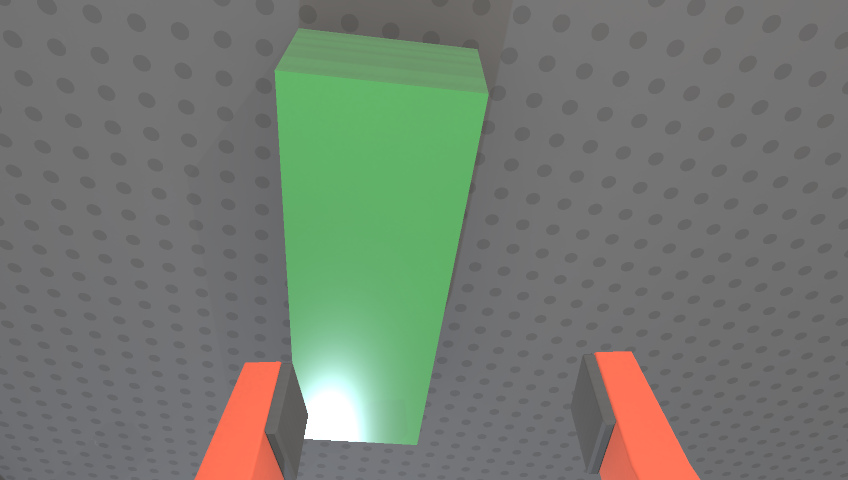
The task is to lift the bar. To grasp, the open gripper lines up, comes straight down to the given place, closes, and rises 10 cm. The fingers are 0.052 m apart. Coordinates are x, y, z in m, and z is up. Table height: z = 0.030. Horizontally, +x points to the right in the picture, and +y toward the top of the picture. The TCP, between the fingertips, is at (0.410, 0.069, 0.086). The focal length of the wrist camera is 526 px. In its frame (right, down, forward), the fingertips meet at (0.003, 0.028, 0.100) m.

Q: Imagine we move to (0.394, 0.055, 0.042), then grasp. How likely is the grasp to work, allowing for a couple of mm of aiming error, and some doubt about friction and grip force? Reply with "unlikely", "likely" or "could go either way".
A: likely
